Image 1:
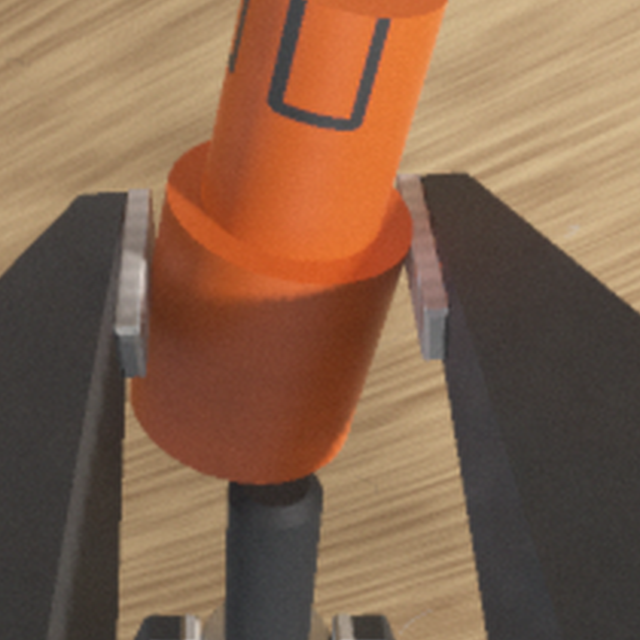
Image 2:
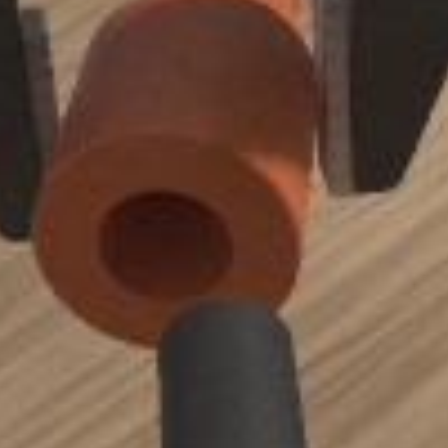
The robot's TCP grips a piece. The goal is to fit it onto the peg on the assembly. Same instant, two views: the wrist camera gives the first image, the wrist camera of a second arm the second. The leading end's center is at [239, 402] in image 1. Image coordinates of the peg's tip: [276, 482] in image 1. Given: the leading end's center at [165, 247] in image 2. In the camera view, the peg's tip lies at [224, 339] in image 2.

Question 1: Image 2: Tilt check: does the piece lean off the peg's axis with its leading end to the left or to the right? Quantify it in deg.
Left, 9.0°

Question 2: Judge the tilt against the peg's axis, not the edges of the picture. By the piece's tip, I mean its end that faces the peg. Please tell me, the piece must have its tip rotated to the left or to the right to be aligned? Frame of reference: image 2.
To the right.

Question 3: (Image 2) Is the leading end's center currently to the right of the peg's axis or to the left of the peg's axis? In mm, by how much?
Left, 4.0 mm

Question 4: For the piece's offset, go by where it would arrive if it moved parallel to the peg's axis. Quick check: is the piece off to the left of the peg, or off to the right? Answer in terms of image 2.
It's off to the left.
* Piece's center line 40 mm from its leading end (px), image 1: [333, 37]
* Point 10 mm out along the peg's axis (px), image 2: [217, 260]
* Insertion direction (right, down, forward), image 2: [0.07, 0.60, -0.80]
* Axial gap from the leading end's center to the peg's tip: 11.9 mm
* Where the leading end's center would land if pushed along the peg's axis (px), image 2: [169, 340]
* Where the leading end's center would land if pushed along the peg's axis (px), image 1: [237, 485]
